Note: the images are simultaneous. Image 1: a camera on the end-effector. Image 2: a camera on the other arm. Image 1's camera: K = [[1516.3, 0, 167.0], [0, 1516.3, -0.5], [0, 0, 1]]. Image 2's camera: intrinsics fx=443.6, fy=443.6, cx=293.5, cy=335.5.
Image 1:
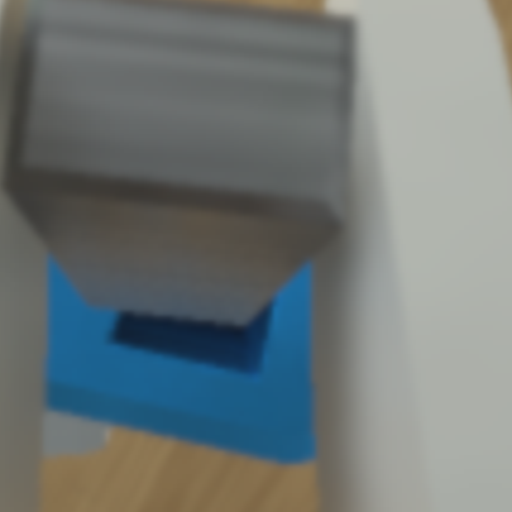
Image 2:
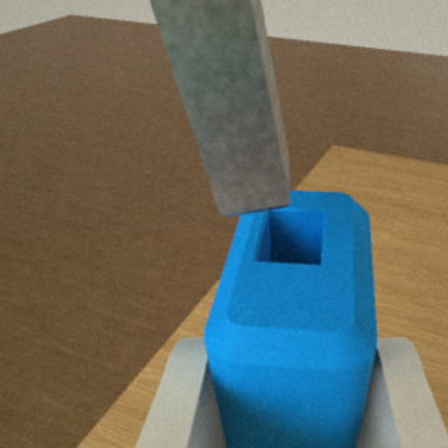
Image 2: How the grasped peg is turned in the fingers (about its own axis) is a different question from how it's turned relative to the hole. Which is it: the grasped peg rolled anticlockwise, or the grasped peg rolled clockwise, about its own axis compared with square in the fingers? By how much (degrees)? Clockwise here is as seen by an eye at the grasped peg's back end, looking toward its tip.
clockwise, 6 degrees
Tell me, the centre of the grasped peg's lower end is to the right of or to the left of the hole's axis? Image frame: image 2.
left
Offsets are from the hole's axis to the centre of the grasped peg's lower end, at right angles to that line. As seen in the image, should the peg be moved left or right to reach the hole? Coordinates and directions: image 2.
Right
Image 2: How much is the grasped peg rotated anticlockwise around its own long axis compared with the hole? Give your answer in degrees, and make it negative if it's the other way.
+6
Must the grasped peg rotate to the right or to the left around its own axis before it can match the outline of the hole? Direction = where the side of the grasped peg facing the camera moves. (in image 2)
left
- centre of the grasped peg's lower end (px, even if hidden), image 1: (172, 266)
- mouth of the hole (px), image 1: (195, 312)
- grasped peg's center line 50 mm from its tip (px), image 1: (182, 122)
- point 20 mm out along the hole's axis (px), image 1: (199, 353)
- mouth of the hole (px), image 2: (292, 233)
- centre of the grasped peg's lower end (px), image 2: (258, 187)
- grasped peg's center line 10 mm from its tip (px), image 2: (229, 72)
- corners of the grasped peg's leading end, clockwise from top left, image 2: (235, 171), (284, 162), (284, 207), (228, 216)
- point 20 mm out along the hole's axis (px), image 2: (293, 6)
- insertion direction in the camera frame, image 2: [0.00, 0.70, 0.72]
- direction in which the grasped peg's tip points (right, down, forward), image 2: [0.17, 0.68, 0.72]
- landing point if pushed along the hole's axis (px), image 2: (261, 243)
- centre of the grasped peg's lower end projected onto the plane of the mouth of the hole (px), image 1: (172, 259)
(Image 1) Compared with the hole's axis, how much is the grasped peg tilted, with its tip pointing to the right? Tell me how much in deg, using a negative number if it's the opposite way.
-1
